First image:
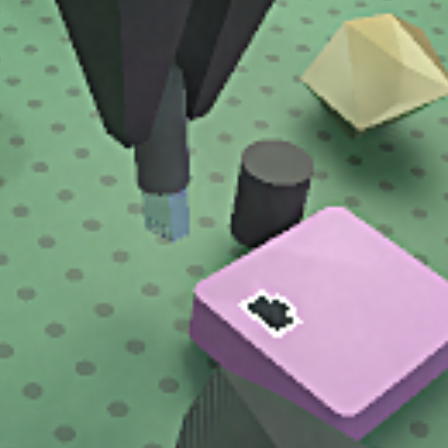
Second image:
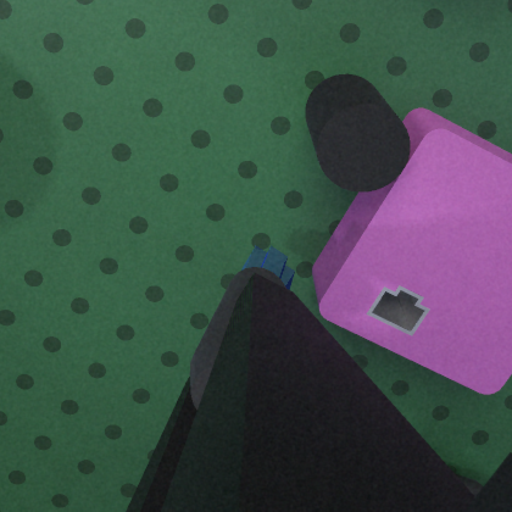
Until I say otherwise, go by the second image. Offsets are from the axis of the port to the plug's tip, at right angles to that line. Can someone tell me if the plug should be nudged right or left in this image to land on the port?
It should be nudged right.

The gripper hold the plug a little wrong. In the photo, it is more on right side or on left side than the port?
Left side

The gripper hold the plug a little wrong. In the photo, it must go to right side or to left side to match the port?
Right side

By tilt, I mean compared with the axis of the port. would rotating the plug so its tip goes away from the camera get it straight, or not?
no

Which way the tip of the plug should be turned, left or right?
It should be turned to the left.

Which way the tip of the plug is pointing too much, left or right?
It points too much to the right.

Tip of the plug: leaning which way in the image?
Right

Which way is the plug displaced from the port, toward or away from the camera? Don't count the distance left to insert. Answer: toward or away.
toward

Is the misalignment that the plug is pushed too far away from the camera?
No

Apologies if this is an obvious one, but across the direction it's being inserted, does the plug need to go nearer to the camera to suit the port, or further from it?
further
